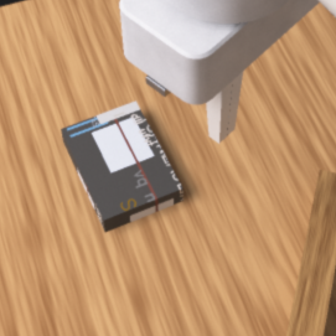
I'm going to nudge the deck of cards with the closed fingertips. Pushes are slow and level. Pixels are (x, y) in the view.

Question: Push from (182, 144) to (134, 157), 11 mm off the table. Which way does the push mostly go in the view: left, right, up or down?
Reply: left

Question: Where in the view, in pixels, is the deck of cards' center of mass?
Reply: (121, 164)

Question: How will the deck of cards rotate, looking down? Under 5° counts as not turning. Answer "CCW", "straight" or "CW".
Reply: straight
